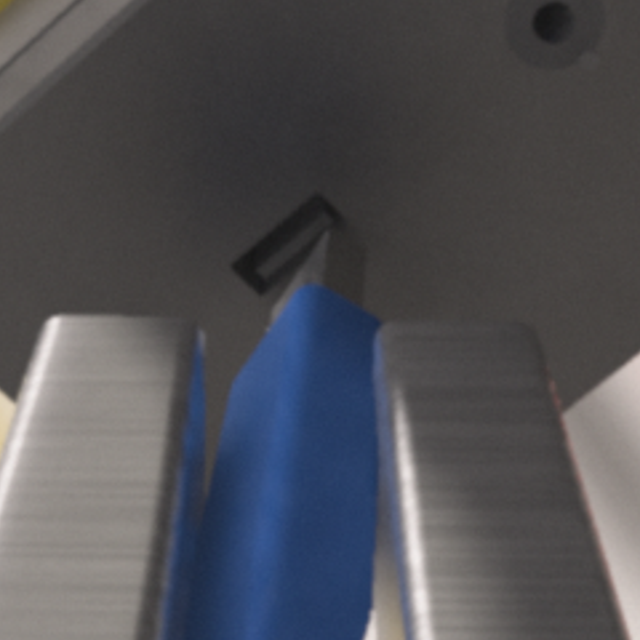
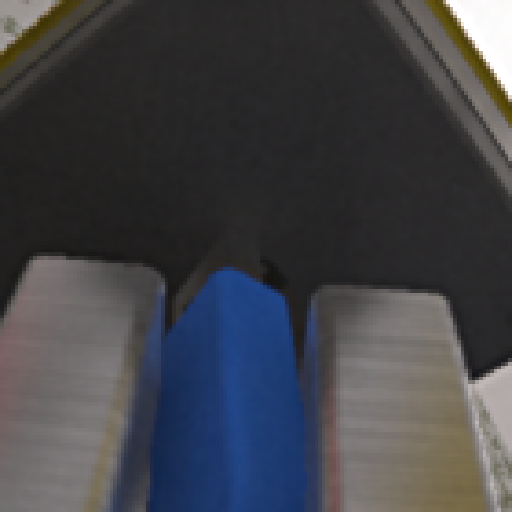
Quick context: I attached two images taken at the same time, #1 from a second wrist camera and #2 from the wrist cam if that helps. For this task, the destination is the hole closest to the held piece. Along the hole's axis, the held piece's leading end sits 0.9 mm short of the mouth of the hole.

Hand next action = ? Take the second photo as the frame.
Tilt the held piece's rear end 7.7° left, pivoting on its tip. Roll it 17.4° clockwise, as seen from its rear end. Shift the held piece 3 mm right and 3 mm farther from the camera. Then slide it straight in.
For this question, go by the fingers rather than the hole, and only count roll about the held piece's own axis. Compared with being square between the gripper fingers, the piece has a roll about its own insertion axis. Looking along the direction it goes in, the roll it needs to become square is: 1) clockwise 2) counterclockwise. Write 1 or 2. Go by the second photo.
2
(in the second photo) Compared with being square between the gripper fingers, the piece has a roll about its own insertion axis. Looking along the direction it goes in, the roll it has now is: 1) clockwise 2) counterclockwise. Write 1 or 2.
1
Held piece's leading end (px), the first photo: (319, 279)
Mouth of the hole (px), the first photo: (289, 244)
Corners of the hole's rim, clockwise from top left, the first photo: (228, 266), (318, 190), (350, 222), (260, 297)
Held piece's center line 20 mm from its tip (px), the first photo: (299, 420)
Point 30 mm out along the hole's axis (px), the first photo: (298, 466)
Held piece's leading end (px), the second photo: (214, 271)
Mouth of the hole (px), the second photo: (238, 294)
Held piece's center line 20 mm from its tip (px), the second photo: (221, 374)
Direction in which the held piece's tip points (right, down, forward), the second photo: [-0.07, -0.55, 0.83]
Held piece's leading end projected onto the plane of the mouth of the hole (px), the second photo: (215, 267)
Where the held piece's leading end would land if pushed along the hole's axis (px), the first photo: (318, 274)
